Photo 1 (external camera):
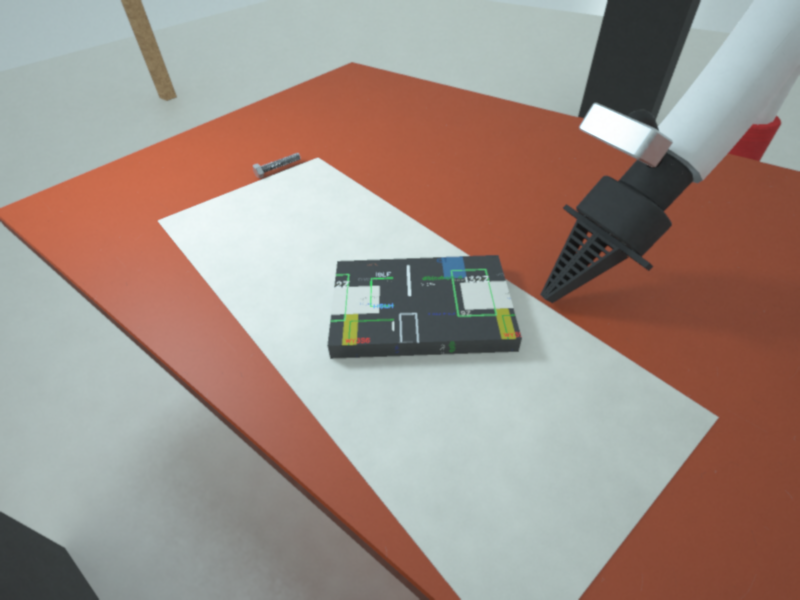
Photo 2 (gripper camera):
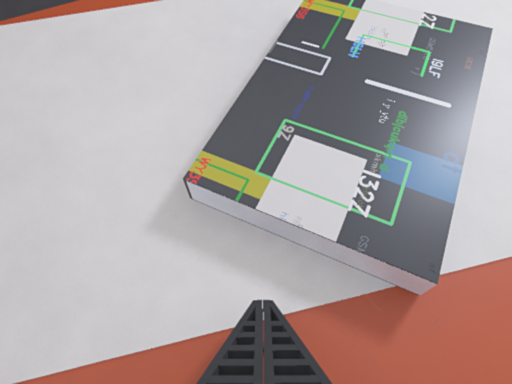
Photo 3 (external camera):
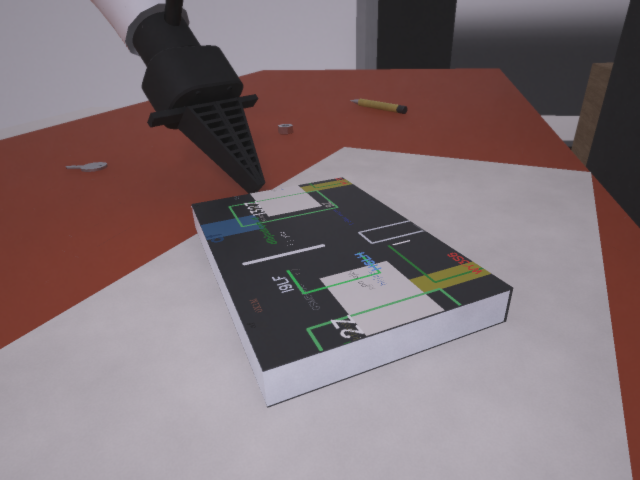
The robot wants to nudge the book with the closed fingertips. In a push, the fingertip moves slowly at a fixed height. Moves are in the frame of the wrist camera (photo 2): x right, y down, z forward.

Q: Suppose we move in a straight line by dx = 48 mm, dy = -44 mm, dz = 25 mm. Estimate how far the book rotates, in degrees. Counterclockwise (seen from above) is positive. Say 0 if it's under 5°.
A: 8

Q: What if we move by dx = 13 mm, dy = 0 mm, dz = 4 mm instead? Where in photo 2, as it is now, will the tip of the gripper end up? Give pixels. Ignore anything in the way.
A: (291, 314)

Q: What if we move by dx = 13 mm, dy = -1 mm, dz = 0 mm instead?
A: (292, 316)

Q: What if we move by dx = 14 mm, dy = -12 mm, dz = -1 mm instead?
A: (294, 291)

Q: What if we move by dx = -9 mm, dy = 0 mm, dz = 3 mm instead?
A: (242, 316)
